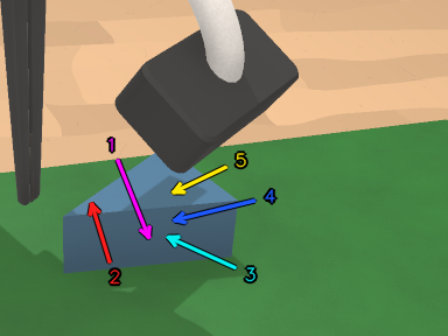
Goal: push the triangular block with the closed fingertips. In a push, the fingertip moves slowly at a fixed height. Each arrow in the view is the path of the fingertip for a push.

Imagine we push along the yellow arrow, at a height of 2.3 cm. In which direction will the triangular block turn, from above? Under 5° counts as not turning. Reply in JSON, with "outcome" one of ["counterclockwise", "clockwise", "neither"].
{"outcome": "neither"}
